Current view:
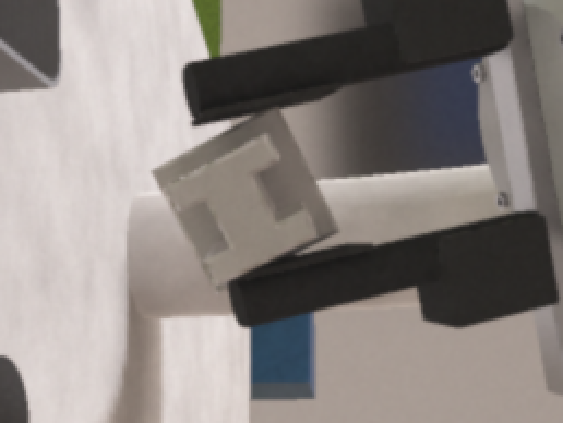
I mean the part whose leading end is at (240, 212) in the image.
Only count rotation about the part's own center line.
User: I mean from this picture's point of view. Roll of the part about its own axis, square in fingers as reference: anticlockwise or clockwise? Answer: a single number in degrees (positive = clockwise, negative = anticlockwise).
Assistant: -14.9
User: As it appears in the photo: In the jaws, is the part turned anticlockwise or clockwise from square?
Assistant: anticlockwise
